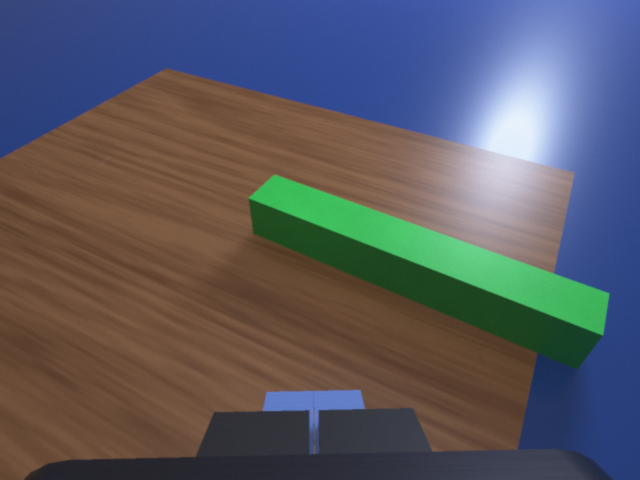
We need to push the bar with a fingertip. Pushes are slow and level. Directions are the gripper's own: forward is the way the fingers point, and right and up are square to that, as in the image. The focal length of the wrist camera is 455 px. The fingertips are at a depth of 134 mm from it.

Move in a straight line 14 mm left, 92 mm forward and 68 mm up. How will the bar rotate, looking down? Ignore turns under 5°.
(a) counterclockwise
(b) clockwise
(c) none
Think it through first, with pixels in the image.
The push goes from (314, 424) to (281, 188).
In the image, it goes mostly up.
The center of mass is at (406, 259). Projected to the push's height, it's at (407, 252).
The push's line passes left of the center of mass.
Pushing up, left of the center of mass, turns it clockwise.
Answer: b
